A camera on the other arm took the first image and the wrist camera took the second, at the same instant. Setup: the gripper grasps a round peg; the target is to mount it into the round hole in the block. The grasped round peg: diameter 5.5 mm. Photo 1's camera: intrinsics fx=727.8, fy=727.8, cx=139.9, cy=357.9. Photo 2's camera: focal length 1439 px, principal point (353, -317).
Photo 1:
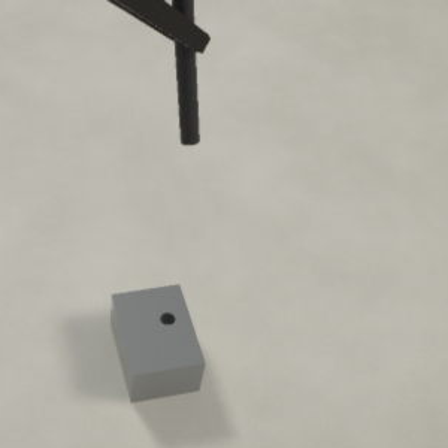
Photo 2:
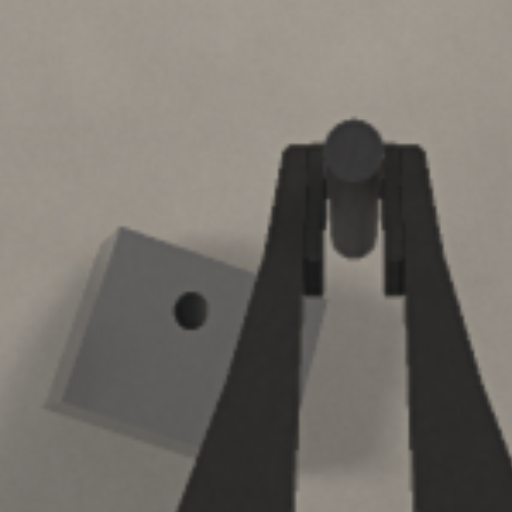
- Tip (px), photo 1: (190, 141)
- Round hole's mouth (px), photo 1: (167, 318)
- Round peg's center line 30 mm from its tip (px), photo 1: (184, 28)
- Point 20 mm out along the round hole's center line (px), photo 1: (172, 285)
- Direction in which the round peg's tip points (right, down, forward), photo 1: [0.09, 0.76, 0.64]
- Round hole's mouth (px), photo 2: (191, 310)
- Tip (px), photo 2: (353, 234)
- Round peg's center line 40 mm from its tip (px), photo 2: (353, 156)
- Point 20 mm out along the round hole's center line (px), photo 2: (220, 295)
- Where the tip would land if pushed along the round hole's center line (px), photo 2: (191, 314)
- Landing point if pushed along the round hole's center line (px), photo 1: (166, 319)
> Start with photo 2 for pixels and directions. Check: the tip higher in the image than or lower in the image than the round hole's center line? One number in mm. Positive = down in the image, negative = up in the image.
1
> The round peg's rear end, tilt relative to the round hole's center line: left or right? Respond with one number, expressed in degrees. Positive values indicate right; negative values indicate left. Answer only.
-19
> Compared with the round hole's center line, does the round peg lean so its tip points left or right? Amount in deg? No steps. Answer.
Right, 19 deg
